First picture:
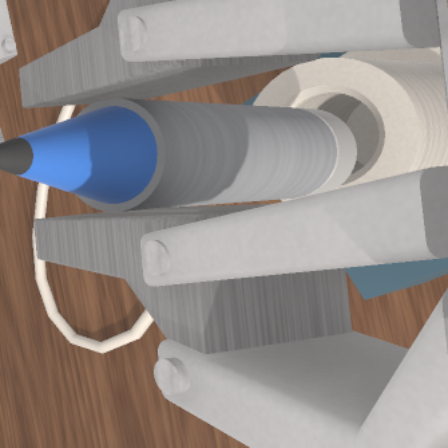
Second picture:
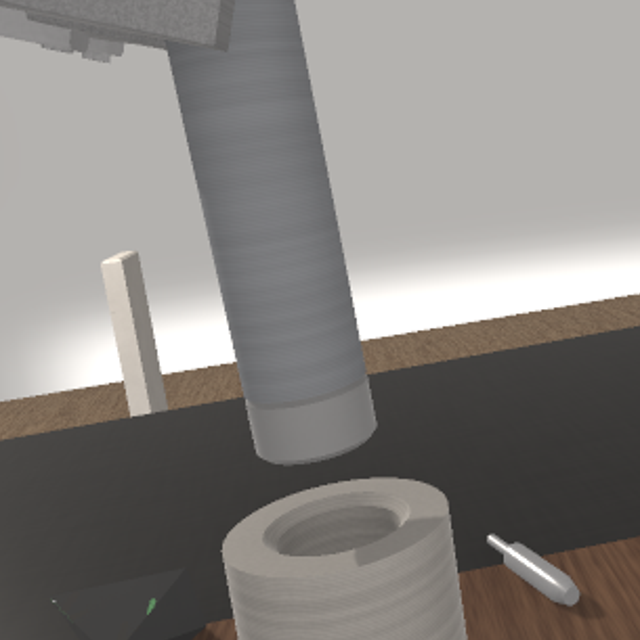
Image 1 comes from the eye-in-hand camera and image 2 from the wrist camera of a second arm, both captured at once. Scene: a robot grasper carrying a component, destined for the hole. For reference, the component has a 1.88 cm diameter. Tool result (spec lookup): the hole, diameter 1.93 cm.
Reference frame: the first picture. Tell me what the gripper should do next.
Move the component 3.4 mm toward the top of the picture and 1.8 mm away from the viewer. Then slide it straight in.
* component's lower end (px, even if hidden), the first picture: [307, 152]
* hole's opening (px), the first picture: [324, 136]
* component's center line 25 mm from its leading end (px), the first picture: [249, 153]
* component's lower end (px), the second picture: [318, 442]
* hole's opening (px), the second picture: [337, 521]
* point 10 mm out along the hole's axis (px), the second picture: [327, 461]
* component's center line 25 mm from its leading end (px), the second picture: [286, 289]
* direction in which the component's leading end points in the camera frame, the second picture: [0.15, 0.97, 0.19]
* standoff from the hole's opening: 12.0 mm
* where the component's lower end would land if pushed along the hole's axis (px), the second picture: [330, 514]
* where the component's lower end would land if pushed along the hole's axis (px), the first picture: [334, 151]
